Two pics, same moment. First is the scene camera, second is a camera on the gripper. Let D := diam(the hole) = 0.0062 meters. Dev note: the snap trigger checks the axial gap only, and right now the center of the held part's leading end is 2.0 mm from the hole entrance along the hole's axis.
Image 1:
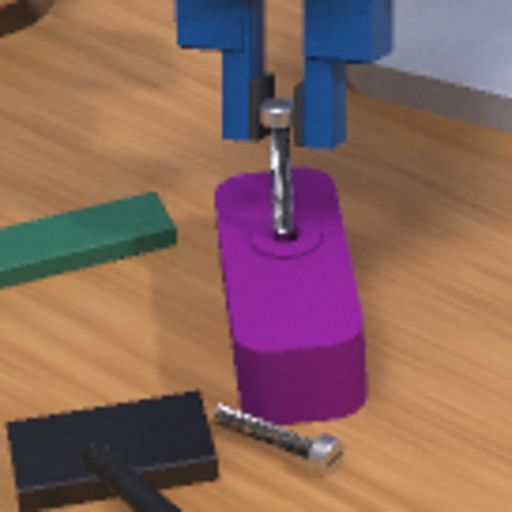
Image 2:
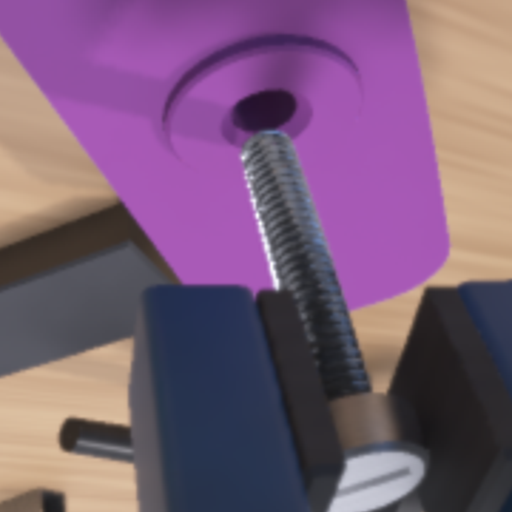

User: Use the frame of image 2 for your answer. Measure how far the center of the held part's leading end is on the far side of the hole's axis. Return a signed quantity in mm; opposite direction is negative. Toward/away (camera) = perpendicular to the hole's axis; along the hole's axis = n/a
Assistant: 1.5

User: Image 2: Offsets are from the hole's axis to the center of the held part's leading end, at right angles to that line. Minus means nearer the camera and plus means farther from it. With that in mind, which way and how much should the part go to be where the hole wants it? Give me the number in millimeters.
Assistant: -1.5 mm

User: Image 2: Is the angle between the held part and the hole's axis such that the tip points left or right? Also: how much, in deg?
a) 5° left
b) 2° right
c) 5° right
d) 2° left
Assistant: d

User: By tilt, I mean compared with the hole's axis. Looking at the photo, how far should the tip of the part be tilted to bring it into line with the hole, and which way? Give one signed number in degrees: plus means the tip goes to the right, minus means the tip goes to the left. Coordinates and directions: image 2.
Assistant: 2°

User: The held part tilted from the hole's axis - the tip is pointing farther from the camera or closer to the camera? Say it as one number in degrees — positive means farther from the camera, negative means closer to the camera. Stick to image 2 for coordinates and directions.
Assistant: 11

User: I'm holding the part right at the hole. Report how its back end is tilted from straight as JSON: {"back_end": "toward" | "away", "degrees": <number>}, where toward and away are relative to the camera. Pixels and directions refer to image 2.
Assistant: {"back_end": "toward", "degrees": 11}
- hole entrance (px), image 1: (286, 233)
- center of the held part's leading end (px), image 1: (283, 230)
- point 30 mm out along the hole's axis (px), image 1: (278, 133)
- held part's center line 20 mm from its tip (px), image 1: (280, 156)
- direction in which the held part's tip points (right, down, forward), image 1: [0.01, 0.91, 0.41]
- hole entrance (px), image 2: (266, 120)
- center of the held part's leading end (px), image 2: (266, 149)
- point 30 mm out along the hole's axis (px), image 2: (345, 437)
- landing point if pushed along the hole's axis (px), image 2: (262, 132)
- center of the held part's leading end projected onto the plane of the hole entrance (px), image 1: (283, 236)

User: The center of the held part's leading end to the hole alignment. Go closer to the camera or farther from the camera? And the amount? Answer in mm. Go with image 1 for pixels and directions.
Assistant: 1.4 mm farther

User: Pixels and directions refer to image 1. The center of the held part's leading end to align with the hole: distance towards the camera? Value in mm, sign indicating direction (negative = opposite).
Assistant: -1.4

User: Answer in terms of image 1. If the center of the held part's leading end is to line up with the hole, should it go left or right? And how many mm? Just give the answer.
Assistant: 0.7 mm right
